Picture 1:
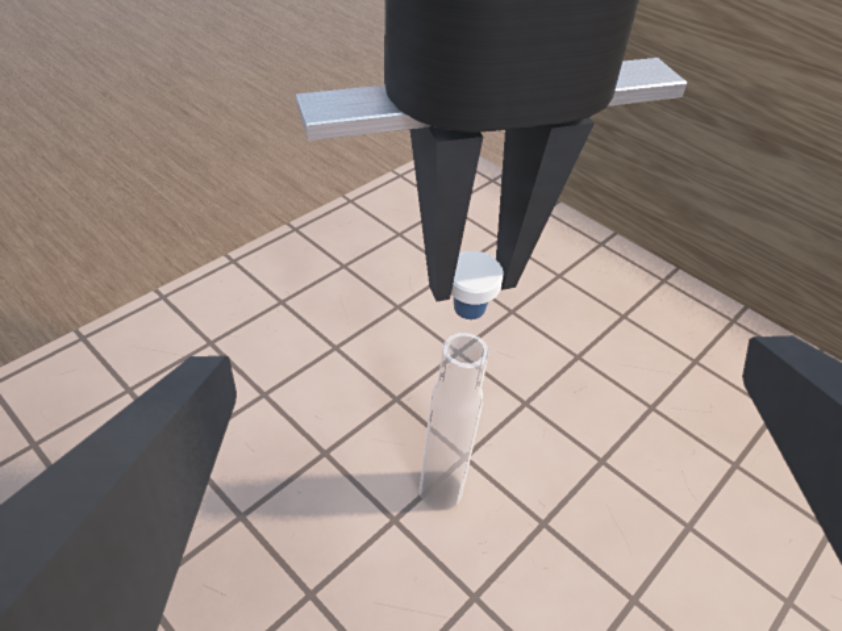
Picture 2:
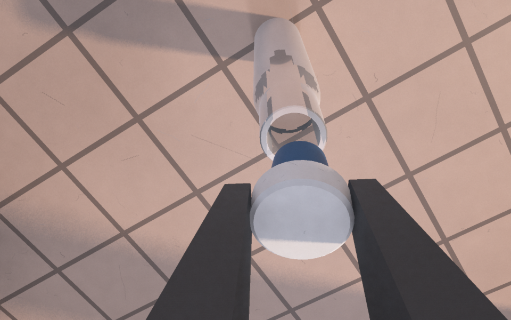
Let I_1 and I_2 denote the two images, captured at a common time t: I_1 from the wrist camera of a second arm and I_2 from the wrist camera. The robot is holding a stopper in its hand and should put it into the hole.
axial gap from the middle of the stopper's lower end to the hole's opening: 23.5 mm
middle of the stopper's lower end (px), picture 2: (299, 163)
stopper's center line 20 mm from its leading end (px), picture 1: (474, 276)
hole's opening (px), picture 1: (465, 349)
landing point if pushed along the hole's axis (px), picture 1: (463, 343)
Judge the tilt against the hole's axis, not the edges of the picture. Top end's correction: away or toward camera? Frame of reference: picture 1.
away
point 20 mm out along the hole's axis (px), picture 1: (471, 318)
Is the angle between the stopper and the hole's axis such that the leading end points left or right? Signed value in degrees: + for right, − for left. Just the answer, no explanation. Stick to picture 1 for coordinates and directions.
1
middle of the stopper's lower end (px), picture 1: (469, 307)
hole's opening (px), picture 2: (293, 137)
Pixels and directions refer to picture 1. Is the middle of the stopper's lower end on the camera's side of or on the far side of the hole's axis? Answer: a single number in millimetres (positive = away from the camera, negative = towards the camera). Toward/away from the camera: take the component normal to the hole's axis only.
3.1
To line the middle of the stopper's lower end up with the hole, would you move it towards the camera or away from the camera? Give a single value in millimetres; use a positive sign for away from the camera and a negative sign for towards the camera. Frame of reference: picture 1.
-3.1
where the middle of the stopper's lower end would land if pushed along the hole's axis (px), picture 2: (293, 127)
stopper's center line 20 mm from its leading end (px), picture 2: (301, 213)
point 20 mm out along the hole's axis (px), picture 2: (298, 169)
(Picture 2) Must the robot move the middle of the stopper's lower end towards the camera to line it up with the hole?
no
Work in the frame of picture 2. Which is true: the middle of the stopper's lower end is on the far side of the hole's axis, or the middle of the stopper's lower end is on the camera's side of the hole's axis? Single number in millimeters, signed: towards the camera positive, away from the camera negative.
3.5
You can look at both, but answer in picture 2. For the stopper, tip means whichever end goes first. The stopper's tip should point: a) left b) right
a
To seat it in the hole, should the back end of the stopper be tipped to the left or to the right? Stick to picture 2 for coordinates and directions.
right
